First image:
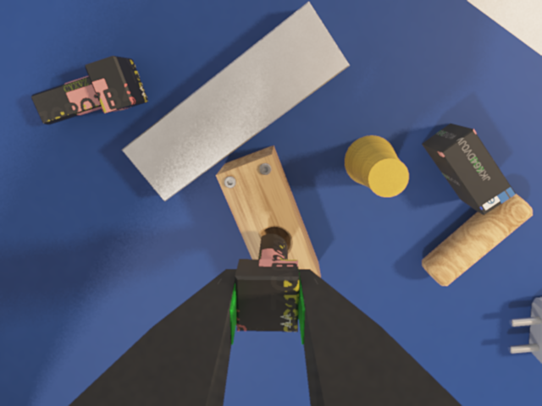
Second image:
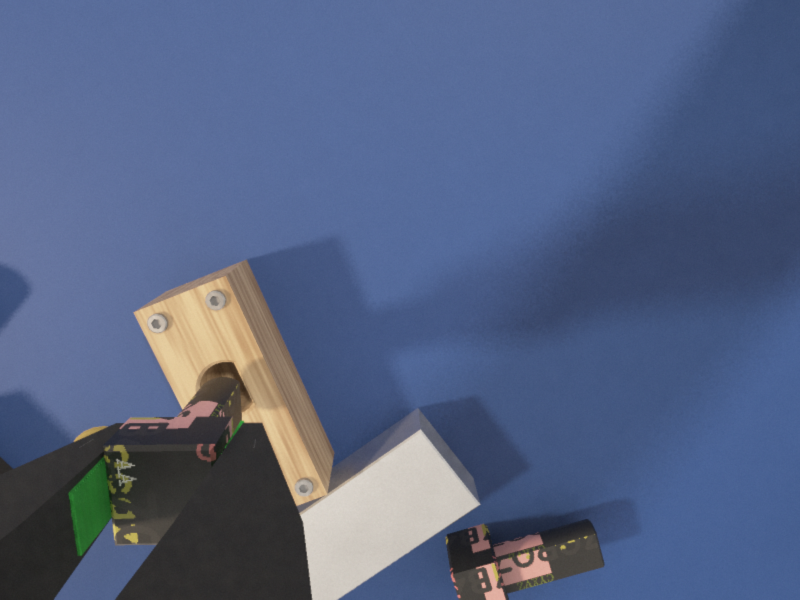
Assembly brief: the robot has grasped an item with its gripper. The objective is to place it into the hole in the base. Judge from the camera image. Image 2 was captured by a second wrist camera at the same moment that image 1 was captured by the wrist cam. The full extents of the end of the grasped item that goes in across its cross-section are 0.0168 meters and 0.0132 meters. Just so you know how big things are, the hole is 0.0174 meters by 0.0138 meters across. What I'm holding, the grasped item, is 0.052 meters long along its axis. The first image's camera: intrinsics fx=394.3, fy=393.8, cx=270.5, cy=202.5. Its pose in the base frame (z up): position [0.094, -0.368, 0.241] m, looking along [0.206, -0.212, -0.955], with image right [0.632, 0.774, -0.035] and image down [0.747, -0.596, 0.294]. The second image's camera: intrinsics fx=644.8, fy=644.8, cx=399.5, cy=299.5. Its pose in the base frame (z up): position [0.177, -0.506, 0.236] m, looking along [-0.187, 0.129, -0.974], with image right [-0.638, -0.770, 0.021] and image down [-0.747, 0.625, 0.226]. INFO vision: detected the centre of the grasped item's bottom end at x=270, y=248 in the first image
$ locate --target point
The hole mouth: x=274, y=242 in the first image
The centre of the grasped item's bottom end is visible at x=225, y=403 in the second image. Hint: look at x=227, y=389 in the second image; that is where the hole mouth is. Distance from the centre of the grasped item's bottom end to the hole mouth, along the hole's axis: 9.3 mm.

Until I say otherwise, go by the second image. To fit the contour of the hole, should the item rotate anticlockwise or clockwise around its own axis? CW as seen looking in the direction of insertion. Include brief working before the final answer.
Across its tip, its midline runs from x=204, y=403 to x=245, y=403
Matched to the hole, that would run from x=206, y=410 to x=243, y=396
So it's rolled about 21° clockwise
Answer: anticlockwise
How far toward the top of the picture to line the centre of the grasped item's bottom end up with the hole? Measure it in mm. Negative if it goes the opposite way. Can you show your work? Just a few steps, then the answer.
Tip at x=225, y=403, hole at x=227, y=389
Gap along the axis ≈ 9.3 mm
Pushed straight in, it lands at x=232, y=391
Its miss has a component of 1.8 px toward the bottom of the picture
Scale that way ≈ 3.1 px/mm
Offset = 1.8 / 3.1 = 0.6 mm
Answer: 0.6
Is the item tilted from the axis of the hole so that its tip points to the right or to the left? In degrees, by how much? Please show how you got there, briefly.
Tip at x=225, y=403
50 mm back along its center line: x=166, y=492
If it were straight, that would be at x=168, y=492
The difference has a component of 1.8 px to the left
At about 4.68 px/mm, that's 1.8 / 4.68 = 0.4 mm
Its tail end leans asin(0.4 / 50) = 0° that way
Answer: 0°
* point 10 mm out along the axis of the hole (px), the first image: x=273, y=250
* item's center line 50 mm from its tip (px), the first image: x=267, y=302
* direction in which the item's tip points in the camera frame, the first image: [0.03, -0.29, 0.96]
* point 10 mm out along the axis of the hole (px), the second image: x=219, y=402
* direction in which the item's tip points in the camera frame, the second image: [-0.01, -0.23, 0.97]
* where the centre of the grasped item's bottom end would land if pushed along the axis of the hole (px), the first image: x=271, y=241
